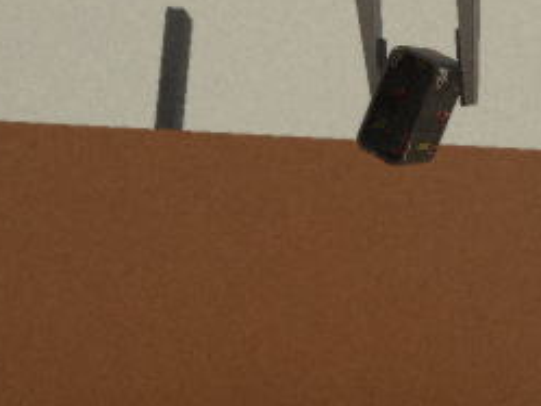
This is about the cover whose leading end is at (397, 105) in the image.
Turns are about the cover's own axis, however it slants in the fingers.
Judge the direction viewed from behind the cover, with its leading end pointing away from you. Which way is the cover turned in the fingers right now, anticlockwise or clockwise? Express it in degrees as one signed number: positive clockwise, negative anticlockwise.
-29
